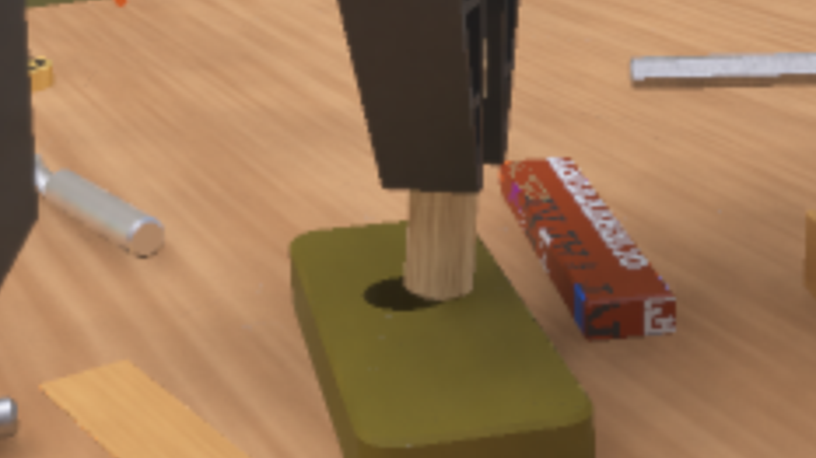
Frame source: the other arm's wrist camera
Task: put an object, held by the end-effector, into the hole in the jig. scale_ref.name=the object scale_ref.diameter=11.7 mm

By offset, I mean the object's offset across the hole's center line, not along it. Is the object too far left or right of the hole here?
right

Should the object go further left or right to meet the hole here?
left

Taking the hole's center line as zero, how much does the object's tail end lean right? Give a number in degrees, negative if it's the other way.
5

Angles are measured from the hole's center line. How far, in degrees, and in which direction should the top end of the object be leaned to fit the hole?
5° to the left
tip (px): (438, 288)
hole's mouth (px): (407, 293)
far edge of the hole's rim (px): (407, 276)
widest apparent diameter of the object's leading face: 61 px
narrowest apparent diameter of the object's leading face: 23 px
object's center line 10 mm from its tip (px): (441, 233)
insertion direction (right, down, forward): [0.03, 0.97, 0.26]
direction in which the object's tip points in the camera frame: [-0.05, 0.97, 0.24]
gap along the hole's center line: 1.4 mm
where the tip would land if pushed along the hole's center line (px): (438, 296)
